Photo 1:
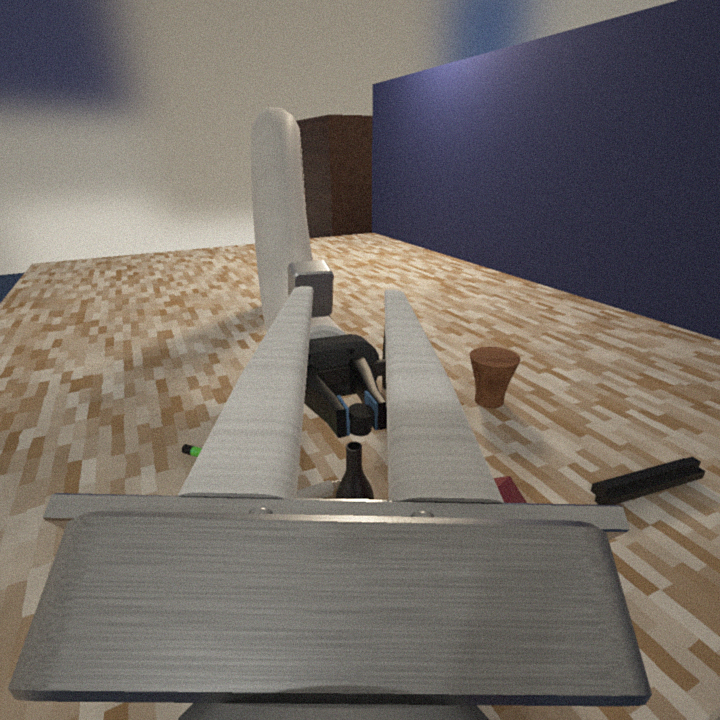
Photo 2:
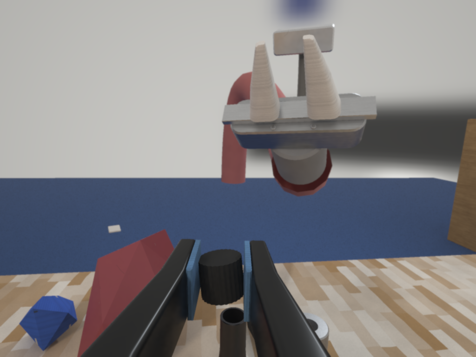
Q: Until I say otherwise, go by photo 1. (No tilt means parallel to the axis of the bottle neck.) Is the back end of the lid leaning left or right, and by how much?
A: Right, 7.8°
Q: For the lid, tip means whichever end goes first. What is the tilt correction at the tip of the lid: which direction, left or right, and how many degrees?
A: Right, 7.8°
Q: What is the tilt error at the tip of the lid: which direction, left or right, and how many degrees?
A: Left, 7.8°
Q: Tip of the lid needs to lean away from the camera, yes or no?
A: No
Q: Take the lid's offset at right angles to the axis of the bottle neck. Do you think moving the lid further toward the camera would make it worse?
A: No
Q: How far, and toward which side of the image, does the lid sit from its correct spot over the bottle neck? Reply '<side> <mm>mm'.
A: right 3mm
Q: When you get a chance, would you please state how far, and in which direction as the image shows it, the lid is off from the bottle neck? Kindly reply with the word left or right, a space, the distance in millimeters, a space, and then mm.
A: right 3 mm
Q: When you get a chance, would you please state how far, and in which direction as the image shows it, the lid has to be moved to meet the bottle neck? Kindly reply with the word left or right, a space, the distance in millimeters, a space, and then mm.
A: left 3 mm
